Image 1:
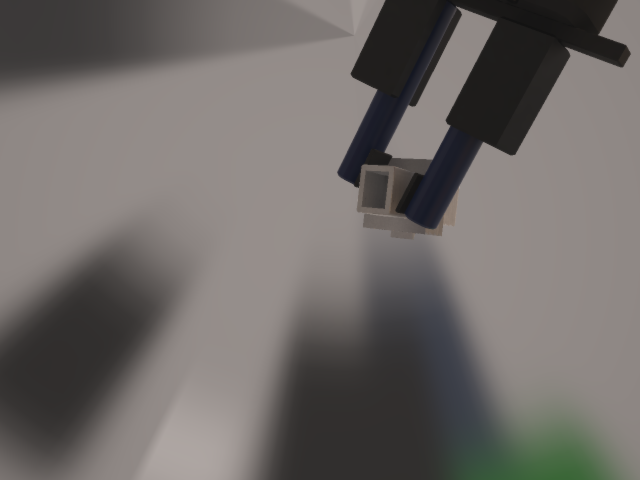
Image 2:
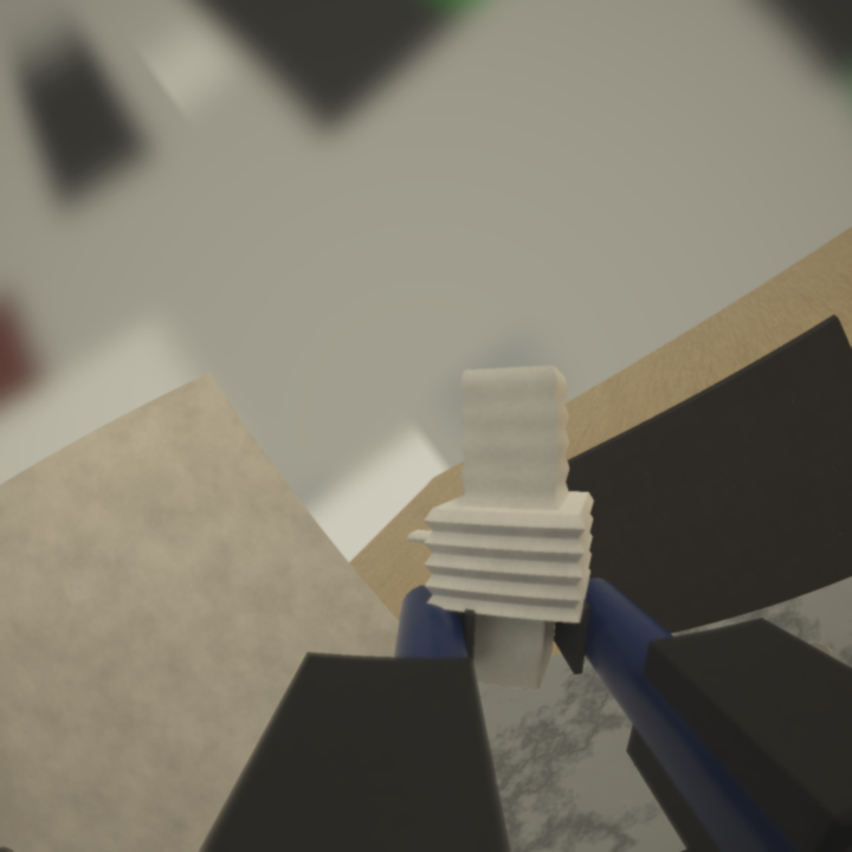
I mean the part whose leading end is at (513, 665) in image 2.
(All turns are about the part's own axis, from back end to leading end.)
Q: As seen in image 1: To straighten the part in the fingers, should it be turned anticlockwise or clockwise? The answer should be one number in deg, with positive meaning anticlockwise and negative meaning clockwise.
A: -23
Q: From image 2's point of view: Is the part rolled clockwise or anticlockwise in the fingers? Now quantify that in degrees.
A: 23 degrees clockwise
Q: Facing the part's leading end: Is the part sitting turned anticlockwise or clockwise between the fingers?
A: anticlockwise
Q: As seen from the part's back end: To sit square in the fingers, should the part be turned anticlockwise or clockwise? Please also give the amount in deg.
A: 23 degrees anticlockwise
